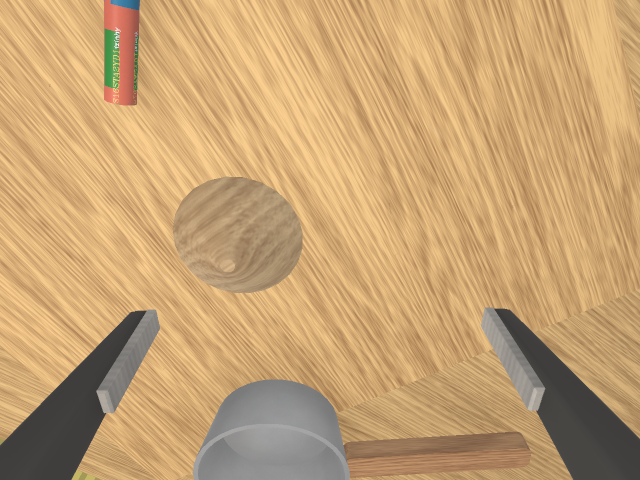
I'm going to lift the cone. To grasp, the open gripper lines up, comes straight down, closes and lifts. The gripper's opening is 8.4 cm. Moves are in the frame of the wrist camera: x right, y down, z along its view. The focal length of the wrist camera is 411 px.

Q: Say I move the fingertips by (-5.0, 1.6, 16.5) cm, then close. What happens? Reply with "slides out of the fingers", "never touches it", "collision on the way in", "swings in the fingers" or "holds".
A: never touches it

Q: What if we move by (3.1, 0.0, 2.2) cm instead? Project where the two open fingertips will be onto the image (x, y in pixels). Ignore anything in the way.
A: (284, 305) and (553, 303)

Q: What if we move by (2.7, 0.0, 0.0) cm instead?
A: (262, 318) and (586, 316)

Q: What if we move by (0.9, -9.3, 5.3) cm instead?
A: (236, 54) and (452, 52)
